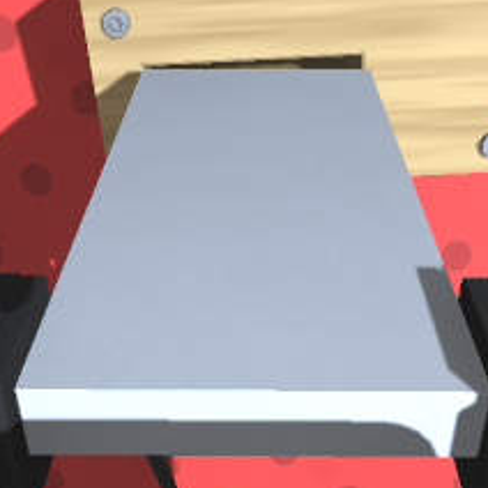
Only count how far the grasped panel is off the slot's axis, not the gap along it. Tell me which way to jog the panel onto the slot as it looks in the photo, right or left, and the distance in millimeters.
Left, 0.7 millimeters
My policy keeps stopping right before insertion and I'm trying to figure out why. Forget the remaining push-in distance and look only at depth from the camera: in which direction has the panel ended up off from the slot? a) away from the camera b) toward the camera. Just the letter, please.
b
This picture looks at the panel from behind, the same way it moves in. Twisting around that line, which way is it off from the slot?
Clockwise.
